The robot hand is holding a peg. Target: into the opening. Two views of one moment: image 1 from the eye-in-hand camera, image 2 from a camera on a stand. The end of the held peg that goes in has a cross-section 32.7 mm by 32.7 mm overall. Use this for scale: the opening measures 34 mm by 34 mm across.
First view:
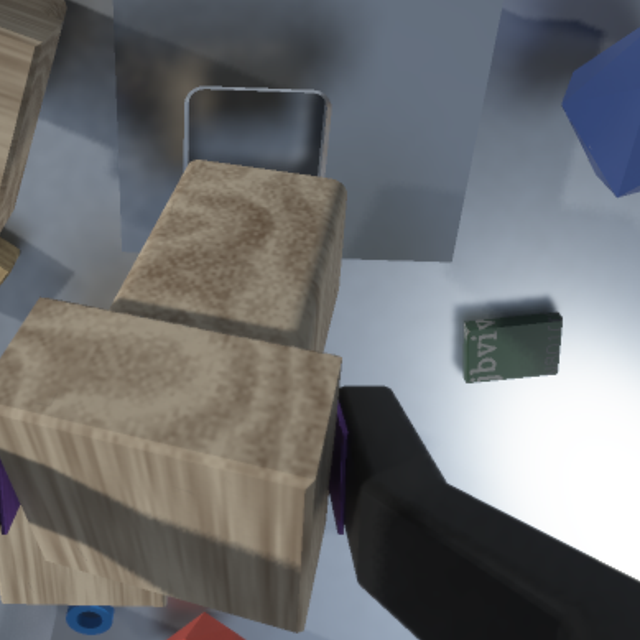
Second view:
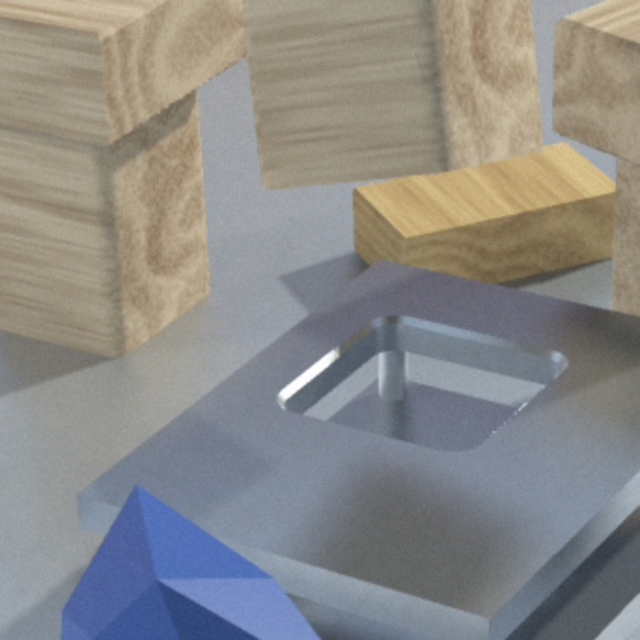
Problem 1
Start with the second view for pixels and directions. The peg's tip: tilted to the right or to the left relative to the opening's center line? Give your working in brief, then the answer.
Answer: Tip at (403, 170)
20 mm back along its center line: (389, 35)
If it were straight, that would be at (401, 43)
The difference has a component of 11.6 px to the left
At about 6.84 px/mm, that's 11.6 / 6.84 = 1.7 mm
Its back end leans asin(1.7 / 20) = 5° that way, so its tip points to the right
So: Right

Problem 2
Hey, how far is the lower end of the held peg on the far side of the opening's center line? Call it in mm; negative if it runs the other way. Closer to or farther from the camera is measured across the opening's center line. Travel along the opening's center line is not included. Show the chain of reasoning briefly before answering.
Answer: The second view: tip at (403, 170), opening at (422, 380)
The first view: tip at (265, 231), opening at (255, 157)
Let g be the gap along the axis, d the offset away from the second view's camera, and s the offset to the right in the second view
s ≈ -2.5 mm
In the second view it looks 31.7 mm out along the axis: 0.88 g + 0.48 d = 31.7
In the first view it looks 0.9 mm across the axis (right is positive): -0.92 d - 0.4 s = 0.9
Solving: g = 36.0 mm, d = 0.1 mm
So: +0.1

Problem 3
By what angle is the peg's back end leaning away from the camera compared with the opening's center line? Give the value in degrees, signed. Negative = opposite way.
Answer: +21

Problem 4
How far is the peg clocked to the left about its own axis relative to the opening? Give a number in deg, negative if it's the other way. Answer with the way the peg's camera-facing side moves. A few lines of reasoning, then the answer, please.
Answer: Across its tip, its midline runs from (310, 179) to (500, 160)
Matched to the opening, that would run from (312, 179) to (498, 160)
So it's rolled about 2° to the right
So: -2
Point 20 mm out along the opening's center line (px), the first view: (257, 190)
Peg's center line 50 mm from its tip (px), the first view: (189, 432)
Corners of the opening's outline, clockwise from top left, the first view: (188, 89), (329, 94), (316, 220), (187, 216)
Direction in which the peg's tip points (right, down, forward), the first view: [0.28, -0.64, 0.71]
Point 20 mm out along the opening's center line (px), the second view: (421, 266)
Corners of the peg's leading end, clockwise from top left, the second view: (253, 191), (364, 168), (551, 148), (446, 172)
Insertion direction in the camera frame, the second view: [0.11, 0.82, 0.56]
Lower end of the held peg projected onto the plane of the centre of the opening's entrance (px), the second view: (406, 380)
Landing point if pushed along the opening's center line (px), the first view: (259, 166)

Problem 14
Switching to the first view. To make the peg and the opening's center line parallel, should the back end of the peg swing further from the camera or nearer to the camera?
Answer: Nearer

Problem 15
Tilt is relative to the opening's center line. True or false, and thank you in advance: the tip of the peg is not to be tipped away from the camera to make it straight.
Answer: False
